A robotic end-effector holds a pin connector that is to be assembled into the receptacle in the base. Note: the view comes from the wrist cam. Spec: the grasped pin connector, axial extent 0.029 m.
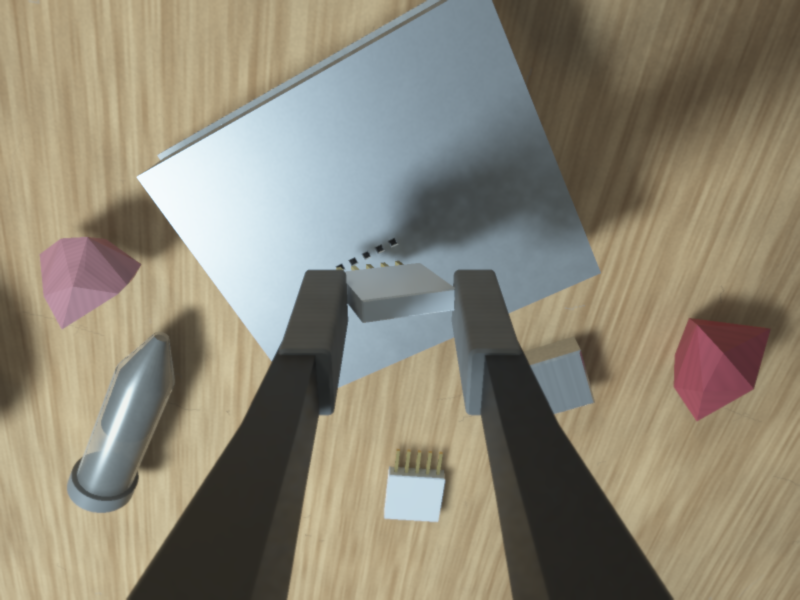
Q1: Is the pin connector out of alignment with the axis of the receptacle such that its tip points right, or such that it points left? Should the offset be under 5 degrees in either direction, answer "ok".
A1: left
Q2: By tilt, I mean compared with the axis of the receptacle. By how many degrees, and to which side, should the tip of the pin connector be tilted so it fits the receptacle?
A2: 17° to the right
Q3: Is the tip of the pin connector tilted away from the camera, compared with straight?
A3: Yes
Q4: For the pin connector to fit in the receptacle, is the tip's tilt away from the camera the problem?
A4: Yes
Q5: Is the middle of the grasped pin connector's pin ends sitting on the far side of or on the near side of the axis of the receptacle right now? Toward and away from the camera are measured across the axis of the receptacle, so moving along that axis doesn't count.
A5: far side
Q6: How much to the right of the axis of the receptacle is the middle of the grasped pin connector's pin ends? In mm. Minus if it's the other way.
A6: 0.7
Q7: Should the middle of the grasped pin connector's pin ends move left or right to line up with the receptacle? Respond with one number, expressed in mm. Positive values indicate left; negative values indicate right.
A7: 0.7
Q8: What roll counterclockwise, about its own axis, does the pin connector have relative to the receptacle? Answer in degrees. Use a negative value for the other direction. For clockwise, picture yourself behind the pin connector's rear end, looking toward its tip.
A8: -27
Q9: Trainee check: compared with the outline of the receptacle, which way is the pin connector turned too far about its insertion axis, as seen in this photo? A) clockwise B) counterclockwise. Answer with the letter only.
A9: A
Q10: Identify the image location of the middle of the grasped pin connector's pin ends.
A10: [368, 266]
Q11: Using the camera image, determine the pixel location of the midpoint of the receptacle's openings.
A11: [366, 255]
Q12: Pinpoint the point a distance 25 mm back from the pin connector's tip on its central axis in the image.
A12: [403, 299]
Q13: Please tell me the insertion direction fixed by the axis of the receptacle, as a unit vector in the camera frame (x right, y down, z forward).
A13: [0.00, -0.46, 0.89]
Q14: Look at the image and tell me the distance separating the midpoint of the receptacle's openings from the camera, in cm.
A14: 14.2 cm
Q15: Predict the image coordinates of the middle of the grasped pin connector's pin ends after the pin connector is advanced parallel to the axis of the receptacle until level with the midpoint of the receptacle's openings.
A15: [368, 259]
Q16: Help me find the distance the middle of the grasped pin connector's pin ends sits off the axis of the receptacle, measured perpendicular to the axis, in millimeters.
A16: 1.3 mm
